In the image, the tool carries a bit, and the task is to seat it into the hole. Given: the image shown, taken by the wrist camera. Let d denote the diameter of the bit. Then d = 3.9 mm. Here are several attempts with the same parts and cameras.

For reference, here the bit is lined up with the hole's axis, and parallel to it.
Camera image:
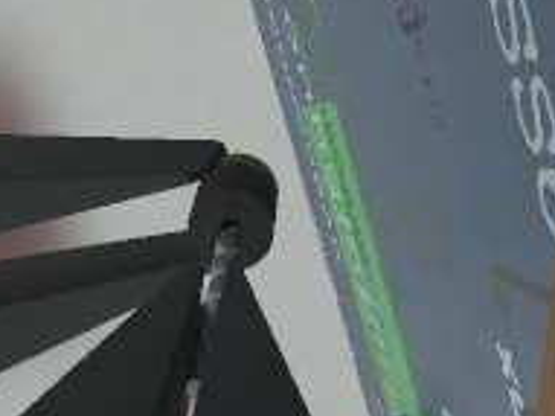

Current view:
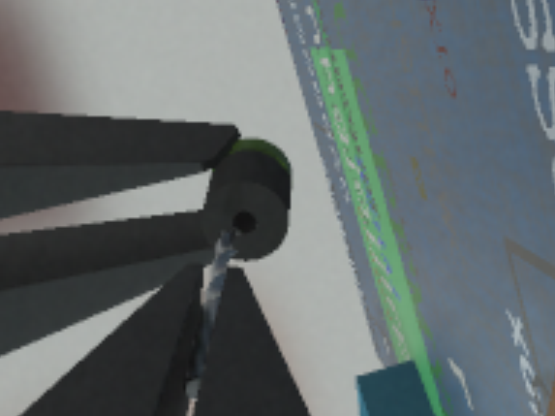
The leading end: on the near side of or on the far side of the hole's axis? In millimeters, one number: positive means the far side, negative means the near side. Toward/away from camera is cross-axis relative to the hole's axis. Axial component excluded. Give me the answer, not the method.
2
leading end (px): (229, 233)
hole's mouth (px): (244, 222)

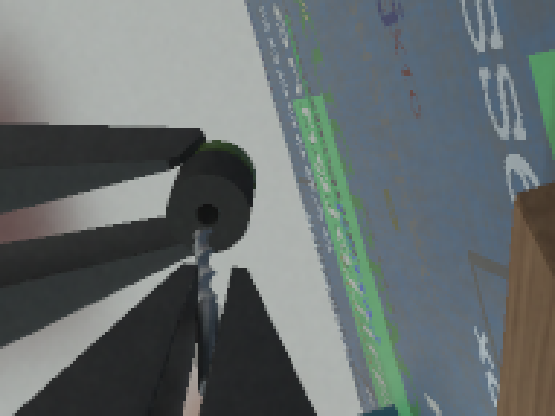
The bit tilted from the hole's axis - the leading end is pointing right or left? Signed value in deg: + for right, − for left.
-7
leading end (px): (202, 232)
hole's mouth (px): (207, 214)

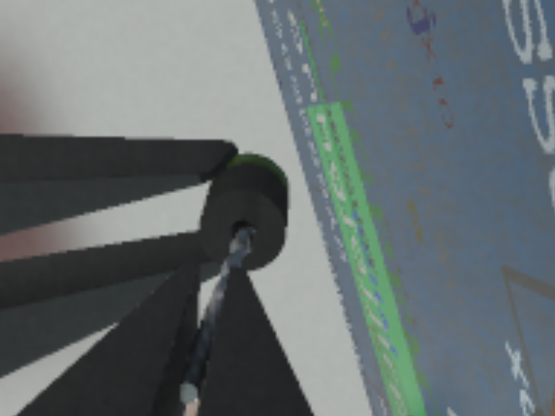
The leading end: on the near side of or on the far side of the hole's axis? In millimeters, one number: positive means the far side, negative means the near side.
-1
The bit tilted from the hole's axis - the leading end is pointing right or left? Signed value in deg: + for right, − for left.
4
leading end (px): (248, 229)
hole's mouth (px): (242, 231)

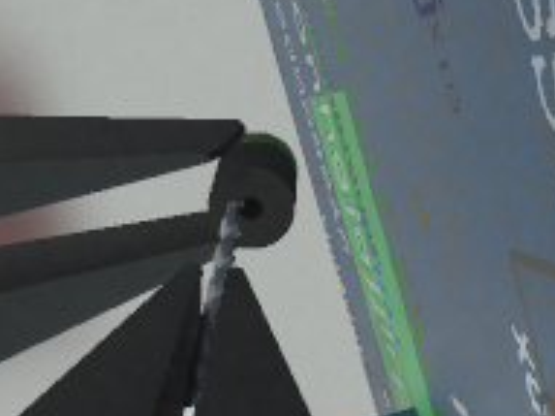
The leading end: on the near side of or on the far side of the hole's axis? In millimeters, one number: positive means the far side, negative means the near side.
-1
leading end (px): (235, 204)
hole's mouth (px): (251, 208)

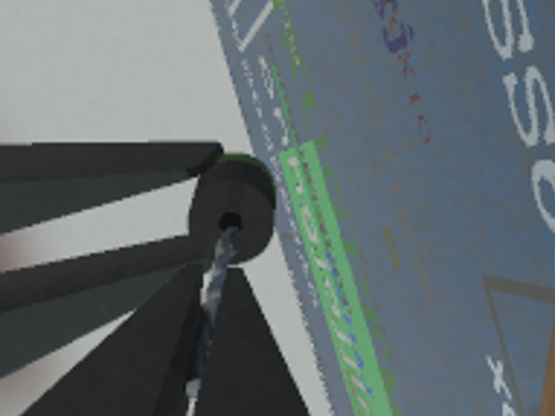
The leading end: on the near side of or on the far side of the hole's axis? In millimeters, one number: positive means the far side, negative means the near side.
2
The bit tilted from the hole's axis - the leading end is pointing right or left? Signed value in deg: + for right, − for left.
1
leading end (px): (229, 233)
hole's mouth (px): (231, 223)

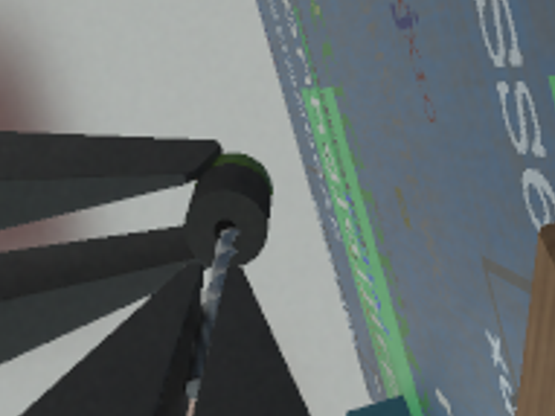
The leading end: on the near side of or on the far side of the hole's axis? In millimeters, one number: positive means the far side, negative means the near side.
-3
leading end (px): (229, 233)
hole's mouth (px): (225, 230)

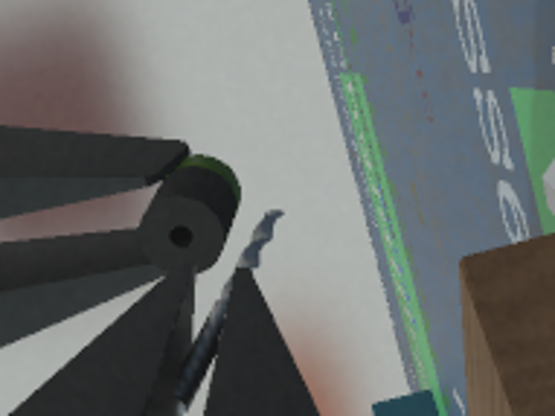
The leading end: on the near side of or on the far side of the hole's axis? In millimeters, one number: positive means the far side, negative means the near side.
-11
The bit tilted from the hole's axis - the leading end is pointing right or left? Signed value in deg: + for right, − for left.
5
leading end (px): (274, 213)
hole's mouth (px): (181, 236)
